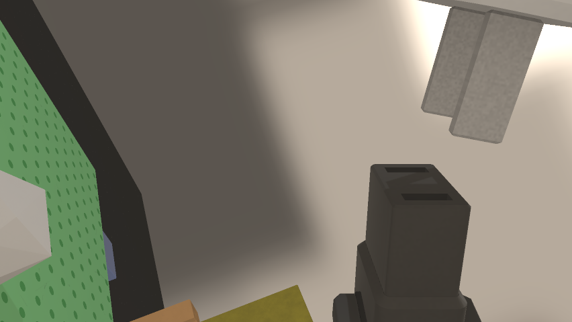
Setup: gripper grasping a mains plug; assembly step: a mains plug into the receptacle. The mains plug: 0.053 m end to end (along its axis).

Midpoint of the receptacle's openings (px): [415, 182]
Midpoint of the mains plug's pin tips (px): [456, 126]
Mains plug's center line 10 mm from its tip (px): [480, 52]
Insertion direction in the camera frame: [0.00, 0.94, 0.34]
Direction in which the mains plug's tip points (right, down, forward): [-0.19, 0.92, 0.33]
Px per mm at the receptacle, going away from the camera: 2.0

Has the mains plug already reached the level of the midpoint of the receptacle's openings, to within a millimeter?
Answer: No
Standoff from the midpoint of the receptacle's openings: 13.6 mm
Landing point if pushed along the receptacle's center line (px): [445, 217]

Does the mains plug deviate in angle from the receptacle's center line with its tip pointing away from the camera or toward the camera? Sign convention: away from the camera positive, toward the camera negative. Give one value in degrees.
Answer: -4

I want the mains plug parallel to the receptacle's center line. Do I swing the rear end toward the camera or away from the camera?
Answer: Toward

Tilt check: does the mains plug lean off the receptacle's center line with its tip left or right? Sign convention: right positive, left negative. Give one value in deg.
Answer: -10

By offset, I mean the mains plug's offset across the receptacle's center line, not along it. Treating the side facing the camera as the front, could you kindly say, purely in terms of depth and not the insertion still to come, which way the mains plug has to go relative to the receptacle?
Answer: Toward the back

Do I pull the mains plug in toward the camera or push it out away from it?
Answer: Push it out away from the camera, 13.1 mm.
